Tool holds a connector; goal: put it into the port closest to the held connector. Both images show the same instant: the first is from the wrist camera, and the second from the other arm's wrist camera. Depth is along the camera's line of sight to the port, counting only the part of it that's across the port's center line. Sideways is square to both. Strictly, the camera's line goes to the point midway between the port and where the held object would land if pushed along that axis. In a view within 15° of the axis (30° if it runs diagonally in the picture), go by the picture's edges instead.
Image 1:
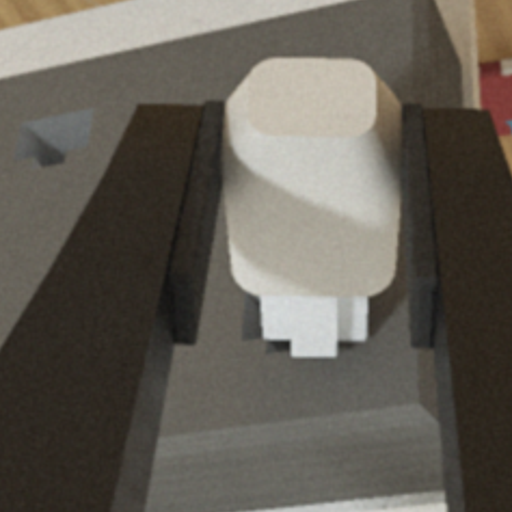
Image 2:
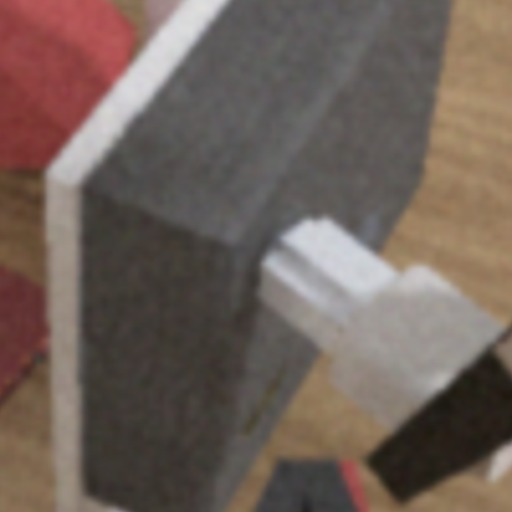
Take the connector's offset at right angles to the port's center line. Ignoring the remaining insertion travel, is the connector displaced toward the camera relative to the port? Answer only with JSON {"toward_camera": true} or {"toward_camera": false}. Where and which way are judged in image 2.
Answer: {"toward_camera": true}

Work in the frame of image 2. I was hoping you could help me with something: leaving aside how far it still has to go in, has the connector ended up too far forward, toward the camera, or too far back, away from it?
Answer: forward

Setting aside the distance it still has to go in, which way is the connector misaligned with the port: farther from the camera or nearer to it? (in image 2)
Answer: Nearer

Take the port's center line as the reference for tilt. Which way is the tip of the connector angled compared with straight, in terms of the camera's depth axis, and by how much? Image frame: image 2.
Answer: Away from the camera, 12°

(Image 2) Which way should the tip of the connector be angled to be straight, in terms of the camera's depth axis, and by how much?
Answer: Toward the camera, 12°

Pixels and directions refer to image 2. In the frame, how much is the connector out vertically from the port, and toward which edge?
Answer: 1.3 mm, toward the bottom edge

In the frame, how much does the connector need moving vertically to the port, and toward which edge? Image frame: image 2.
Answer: 1.3 mm, toward the top edge

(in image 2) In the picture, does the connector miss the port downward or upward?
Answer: It misses downward in the picture.

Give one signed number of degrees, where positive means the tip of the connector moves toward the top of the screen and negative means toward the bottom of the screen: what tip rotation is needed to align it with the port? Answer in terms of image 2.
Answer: -15

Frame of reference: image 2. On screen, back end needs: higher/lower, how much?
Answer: Higher, 15°

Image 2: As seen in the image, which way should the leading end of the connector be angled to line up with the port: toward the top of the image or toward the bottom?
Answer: bottom
